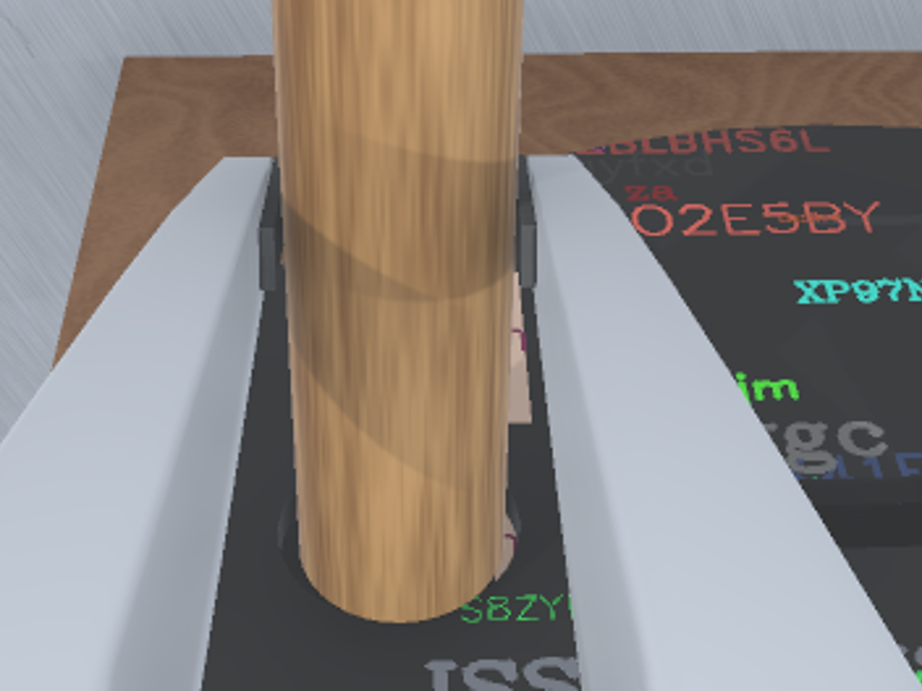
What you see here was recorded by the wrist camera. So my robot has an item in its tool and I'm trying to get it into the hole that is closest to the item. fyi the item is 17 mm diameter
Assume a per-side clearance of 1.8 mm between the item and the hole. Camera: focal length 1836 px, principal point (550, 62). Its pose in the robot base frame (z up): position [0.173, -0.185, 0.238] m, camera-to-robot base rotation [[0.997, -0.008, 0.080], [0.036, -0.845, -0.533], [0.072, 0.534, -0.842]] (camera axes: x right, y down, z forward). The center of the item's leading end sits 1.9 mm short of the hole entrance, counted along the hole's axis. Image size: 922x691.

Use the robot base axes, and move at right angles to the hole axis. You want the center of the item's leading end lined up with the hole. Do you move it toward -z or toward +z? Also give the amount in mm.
-z, 3.5 mm
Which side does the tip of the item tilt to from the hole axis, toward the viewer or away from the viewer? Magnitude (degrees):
Away, 1°
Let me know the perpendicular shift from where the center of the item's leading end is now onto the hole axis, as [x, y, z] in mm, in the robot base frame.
[-0.2, 0.0, -3.5]
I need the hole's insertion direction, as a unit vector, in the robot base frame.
[0.00, -1.00, 0.00]
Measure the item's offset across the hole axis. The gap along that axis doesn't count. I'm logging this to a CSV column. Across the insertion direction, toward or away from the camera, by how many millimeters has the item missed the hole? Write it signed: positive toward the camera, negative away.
3.5
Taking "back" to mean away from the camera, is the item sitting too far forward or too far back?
too far forward
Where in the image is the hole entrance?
(399, 524)
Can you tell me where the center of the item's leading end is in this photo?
(402, 540)
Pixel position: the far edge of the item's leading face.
(401, 465)
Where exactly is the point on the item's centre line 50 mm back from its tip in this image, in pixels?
(398, 32)
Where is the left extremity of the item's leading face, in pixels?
(299, 543)
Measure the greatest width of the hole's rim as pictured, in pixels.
241 px
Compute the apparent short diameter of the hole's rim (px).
178 px
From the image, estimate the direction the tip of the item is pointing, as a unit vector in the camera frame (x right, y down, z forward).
[-0.04, 0.83, 0.55]
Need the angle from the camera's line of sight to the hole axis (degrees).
44°
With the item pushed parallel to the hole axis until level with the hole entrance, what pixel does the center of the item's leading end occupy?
(402, 556)
